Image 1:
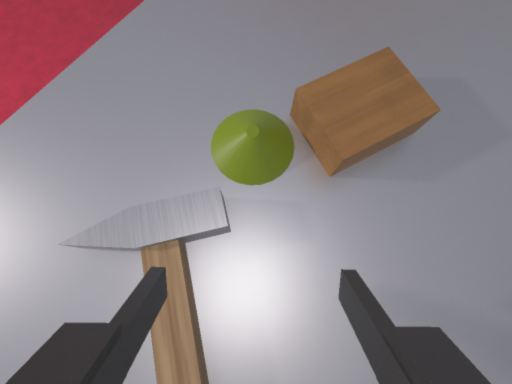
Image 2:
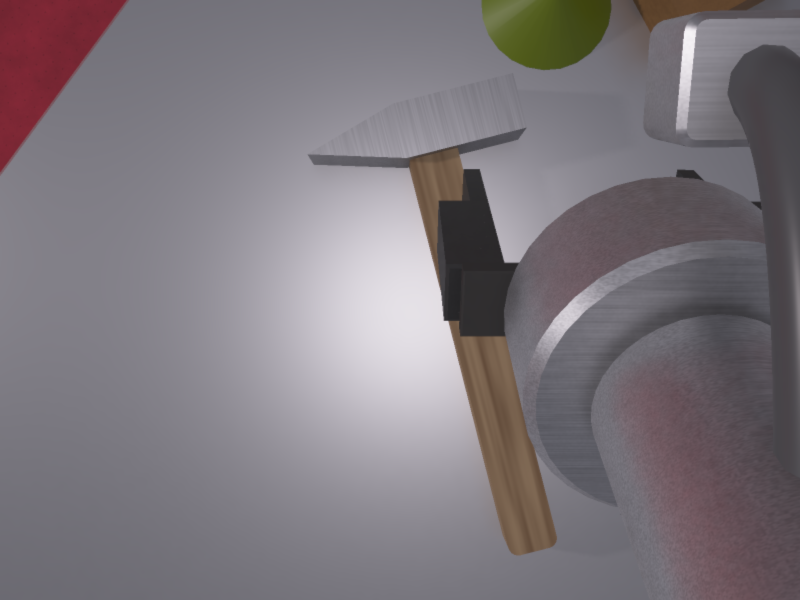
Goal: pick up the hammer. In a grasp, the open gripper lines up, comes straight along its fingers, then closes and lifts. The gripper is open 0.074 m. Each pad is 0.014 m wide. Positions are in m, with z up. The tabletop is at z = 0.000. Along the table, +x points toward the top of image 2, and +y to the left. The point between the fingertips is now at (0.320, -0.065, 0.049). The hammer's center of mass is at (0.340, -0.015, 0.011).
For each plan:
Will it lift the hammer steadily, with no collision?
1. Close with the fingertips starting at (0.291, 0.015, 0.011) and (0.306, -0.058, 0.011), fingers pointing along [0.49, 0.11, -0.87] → Yes
